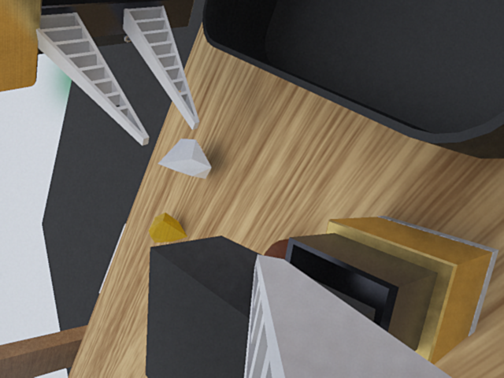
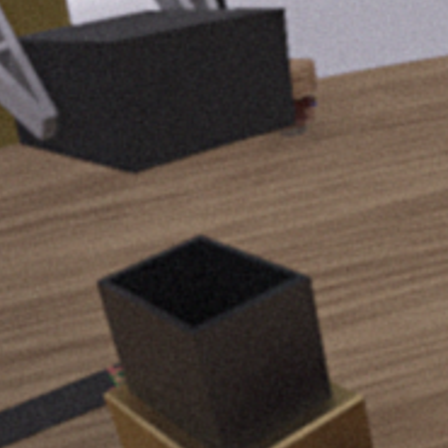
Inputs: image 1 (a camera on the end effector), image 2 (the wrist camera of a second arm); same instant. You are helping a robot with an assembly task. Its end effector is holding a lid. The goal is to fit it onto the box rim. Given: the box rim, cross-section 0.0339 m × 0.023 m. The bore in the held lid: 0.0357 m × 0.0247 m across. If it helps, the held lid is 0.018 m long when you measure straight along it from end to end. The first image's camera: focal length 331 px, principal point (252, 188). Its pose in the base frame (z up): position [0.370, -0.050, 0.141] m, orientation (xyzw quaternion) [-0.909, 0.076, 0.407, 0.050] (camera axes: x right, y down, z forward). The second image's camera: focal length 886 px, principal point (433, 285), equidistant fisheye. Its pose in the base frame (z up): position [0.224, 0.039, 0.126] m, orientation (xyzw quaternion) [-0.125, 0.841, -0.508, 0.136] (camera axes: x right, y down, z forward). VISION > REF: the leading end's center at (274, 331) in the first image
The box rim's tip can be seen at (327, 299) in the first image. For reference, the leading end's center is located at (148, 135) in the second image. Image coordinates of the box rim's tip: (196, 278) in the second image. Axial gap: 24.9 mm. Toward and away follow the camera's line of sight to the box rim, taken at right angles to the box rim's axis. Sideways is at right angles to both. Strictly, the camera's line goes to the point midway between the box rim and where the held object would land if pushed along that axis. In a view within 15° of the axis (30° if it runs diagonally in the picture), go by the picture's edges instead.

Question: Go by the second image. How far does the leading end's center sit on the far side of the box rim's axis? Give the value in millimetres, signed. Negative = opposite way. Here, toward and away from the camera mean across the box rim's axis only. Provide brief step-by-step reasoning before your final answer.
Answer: The second image: leading end at (148, 135), box rim at (196, 278)
The first image: leading end at (274, 331), box rim at (327, 299)
Let g be the gap along the axis, d the offset away from the second image's camera, and s the offset to the right in the second image
s ≈ -2.6 mm
In the second image it looks 24.5 mm out along the axis: 0.92 g + 0.4 d = 24.5
In the first image it looks 2.8 mm across the axis (down is positive): 0.92 d + 0.4 s = 2.8
Solving: g = 24.8 mm, d = 4.2 mm
Answer: 4.2

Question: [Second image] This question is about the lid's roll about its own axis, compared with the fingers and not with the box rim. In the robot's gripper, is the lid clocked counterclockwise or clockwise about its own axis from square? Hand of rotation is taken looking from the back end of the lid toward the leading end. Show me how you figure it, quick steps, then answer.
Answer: Across its leading end, its midline runs from (69, 158) to (220, 114)
Square in the fingers, that would run from (66, 157) to (224, 115)
So it's rolled about 5° counterclockwise
Answer: counterclockwise

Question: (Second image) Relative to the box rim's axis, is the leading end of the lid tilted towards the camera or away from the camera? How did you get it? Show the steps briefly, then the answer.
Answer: If it were straight, the lid would be seen about 76° from end-on
It's seen about 78° from end-on
Its back end leans 78 - 76 = 2° away from the camera, so its leading end points towards the camera
Answer: towards

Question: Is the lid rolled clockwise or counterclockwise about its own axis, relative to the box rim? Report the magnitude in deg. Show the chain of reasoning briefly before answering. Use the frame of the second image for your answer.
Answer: Across its leading end, its midline runs from (69, 158) to (220, 114)
Matched to the box rim, that would run from (67, 158) to (223, 114)
So it's rolled about 3° counterclockwise
Answer: 3 degrees counterclockwise

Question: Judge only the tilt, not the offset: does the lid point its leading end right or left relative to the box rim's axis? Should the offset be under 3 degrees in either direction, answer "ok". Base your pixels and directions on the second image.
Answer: left

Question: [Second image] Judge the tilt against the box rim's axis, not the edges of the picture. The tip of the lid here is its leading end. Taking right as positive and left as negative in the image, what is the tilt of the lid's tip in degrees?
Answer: -4°

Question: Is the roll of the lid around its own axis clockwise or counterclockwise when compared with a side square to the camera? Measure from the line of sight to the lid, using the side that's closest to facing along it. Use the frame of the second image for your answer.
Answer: counterclockwise
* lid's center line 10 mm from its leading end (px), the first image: (236, 348)
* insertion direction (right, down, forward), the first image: [0.75, 0.03, 0.66]
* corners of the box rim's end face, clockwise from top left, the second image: (95, 280), (200, 233), (311, 276), (192, 336)
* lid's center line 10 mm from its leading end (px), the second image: (140, 74)
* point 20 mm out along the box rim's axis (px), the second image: (171, 166)
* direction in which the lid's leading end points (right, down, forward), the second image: [0.05, 0.91, 0.40]
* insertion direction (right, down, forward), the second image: [0.10, 0.89, 0.45]
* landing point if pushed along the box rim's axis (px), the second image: (179, 272)
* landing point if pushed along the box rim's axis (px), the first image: (343, 306)

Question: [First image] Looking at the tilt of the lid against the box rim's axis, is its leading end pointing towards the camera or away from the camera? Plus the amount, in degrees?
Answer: 3 degrees towards

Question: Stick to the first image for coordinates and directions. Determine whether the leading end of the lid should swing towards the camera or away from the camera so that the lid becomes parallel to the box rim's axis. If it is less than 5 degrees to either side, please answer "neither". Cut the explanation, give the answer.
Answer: neither
